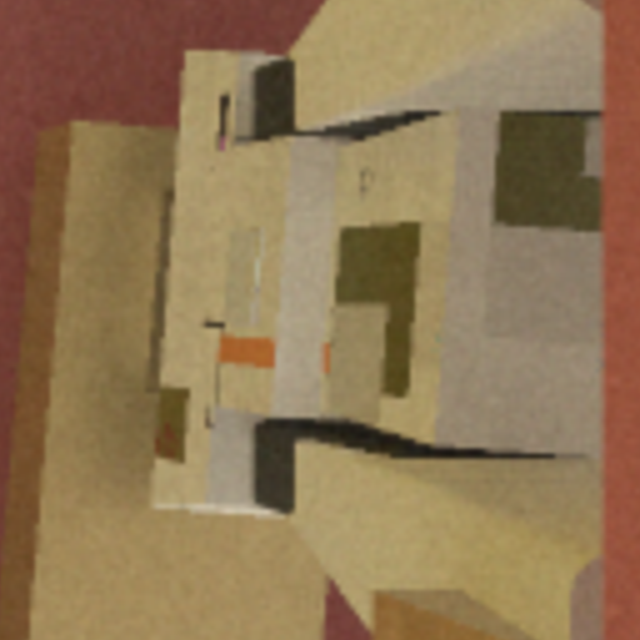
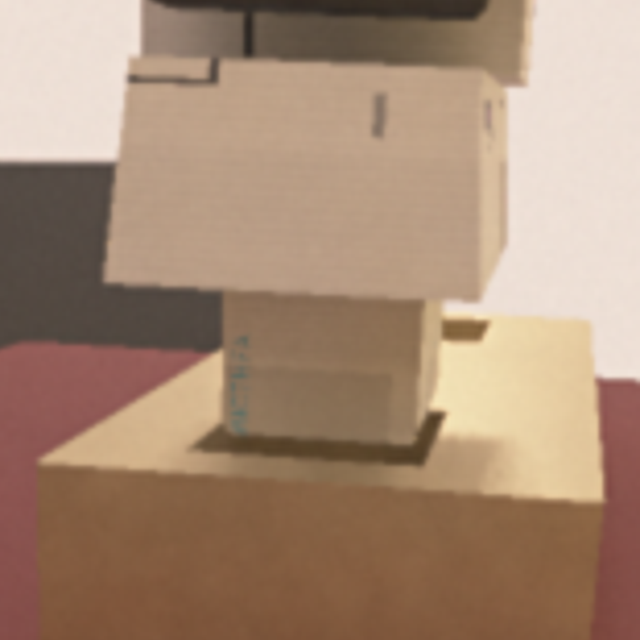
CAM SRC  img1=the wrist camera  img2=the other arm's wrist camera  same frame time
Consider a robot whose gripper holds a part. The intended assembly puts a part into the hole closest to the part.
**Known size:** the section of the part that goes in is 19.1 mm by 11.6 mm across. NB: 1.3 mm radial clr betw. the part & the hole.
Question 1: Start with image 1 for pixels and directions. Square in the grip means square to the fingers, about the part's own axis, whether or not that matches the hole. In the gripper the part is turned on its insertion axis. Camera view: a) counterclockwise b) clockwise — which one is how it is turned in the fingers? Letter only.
b
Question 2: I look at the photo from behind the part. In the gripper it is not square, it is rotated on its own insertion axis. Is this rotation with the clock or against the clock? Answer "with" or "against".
with
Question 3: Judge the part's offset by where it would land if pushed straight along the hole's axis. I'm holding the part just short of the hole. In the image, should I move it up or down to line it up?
down
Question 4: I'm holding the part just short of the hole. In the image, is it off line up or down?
up
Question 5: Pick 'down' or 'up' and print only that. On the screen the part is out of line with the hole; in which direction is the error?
up
